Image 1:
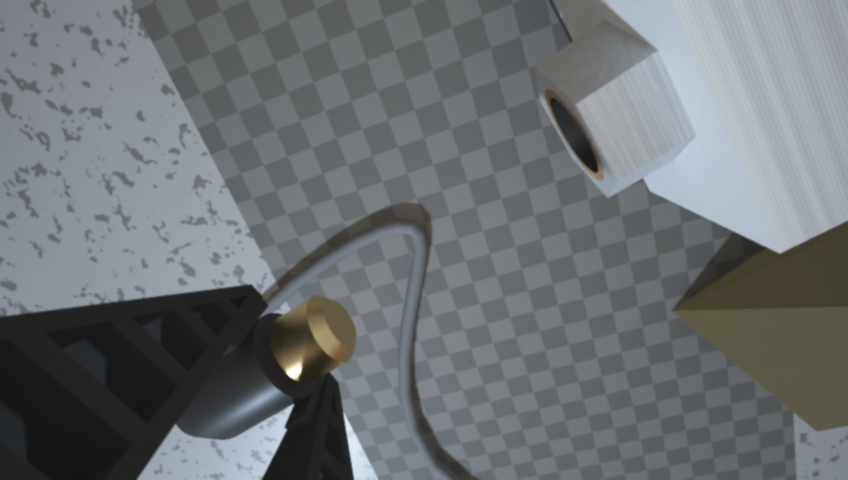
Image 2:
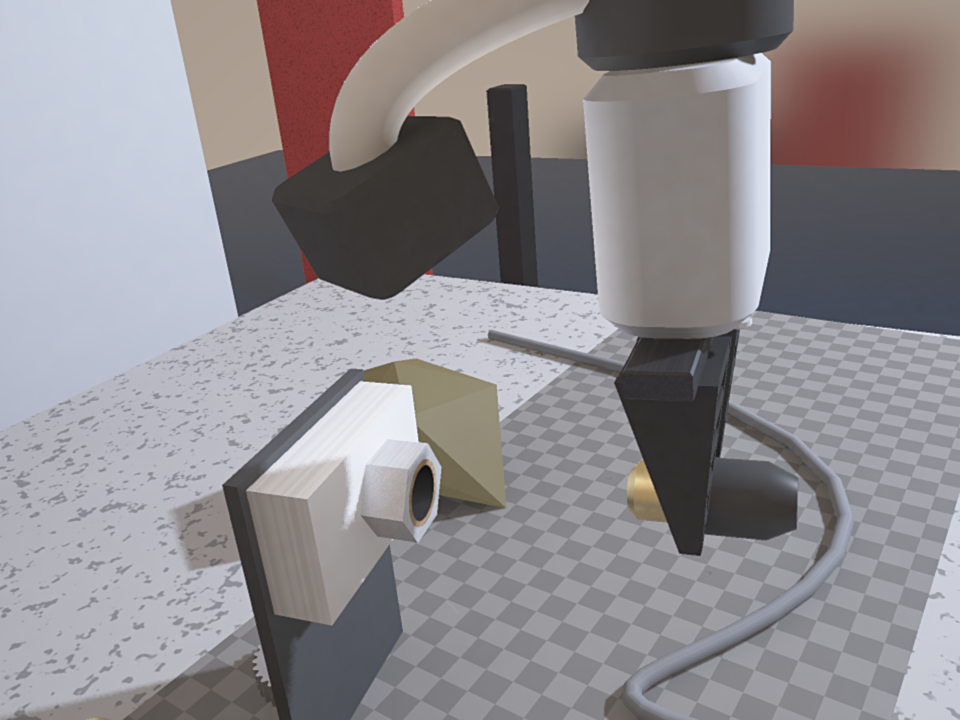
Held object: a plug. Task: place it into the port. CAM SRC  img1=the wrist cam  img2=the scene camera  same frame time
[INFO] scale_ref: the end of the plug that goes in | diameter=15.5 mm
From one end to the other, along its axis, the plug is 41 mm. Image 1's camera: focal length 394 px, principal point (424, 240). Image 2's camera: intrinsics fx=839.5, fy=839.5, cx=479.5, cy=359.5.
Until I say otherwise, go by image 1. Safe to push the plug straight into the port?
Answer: Not yet. Swing the plug's rear end 3 deg farther from the camera, pivoting on its tip. Shift the plug 7.2 mm up in the image and 3.6 mm farther from the camera. Then slide it straight in.
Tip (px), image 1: (340, 322)
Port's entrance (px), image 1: (573, 135)
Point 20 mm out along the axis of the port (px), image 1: (479, 194)
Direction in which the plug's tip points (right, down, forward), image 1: [0.84, -0.52, -0.18]
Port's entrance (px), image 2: (423, 492)
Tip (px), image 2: (631, 489)
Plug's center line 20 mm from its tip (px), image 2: (709, 495)
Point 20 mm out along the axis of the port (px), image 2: (489, 501)
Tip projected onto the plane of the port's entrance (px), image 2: (428, 465)
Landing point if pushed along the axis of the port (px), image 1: (598, 167)
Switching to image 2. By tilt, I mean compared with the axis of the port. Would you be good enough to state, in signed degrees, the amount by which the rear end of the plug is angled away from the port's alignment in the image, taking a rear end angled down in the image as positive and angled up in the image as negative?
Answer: -2°
